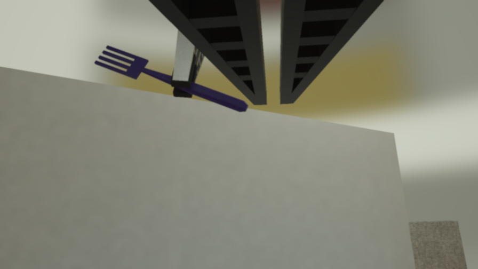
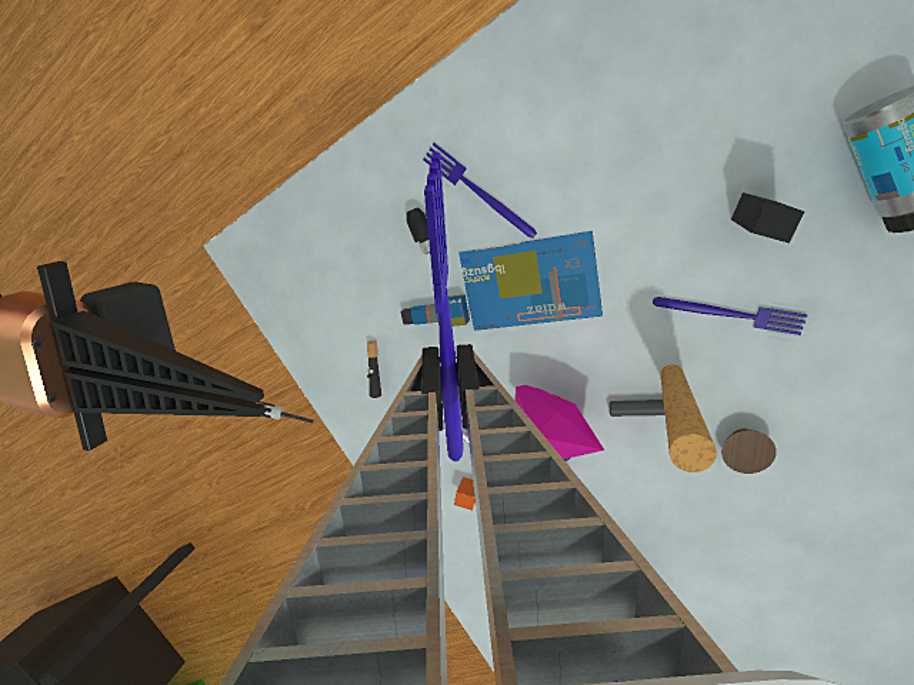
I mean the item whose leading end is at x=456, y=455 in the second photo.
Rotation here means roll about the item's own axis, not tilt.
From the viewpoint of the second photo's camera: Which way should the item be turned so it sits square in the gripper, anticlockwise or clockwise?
anticlockwise
